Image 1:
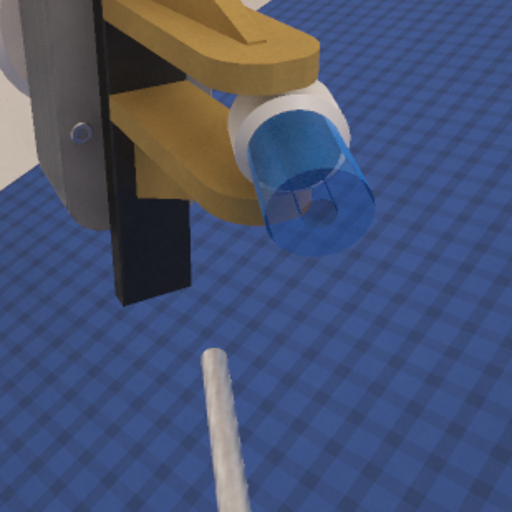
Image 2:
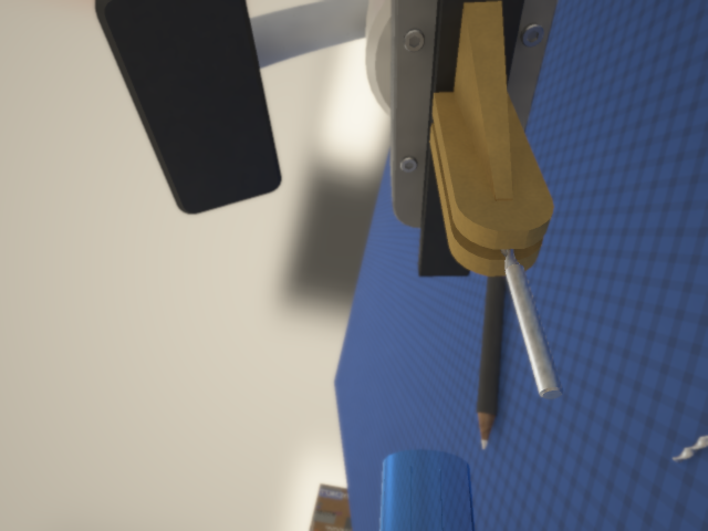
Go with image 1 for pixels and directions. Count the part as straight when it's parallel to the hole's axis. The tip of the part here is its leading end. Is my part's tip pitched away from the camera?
Yes.
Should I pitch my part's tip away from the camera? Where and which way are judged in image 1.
No.
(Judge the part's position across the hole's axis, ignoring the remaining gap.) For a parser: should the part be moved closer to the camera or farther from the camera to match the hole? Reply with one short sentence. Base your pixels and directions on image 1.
It should be moved closer to the camera.
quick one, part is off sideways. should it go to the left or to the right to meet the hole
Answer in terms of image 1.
to the right
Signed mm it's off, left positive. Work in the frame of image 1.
16.1 mm
